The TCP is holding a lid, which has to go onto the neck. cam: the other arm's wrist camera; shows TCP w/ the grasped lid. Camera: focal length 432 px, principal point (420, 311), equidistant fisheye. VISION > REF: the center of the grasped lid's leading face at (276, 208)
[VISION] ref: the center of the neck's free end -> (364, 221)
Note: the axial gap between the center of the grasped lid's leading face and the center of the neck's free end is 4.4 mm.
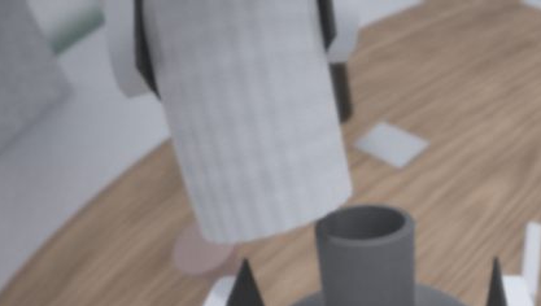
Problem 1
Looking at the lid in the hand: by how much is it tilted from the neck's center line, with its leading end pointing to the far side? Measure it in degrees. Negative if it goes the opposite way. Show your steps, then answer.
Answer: If it were straight, the lid would be seen about 70° from end-on
It's seen about 74° from end-on
Its back end leans 74 - 70 = 4° to the far side, so its leading end points to the near side
=> -4
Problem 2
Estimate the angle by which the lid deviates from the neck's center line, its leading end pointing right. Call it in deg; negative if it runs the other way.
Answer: 7
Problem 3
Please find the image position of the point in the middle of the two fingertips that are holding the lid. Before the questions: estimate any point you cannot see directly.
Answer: (236, 69)
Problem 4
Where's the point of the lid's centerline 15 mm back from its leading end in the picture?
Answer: (248, 99)
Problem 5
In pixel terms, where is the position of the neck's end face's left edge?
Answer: (313, 227)
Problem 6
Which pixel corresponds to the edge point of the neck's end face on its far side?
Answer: (358, 204)
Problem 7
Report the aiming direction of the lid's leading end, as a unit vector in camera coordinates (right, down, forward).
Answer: [0.13, 0.82, 0.55]
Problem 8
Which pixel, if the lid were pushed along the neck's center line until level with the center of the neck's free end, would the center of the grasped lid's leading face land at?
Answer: (280, 237)
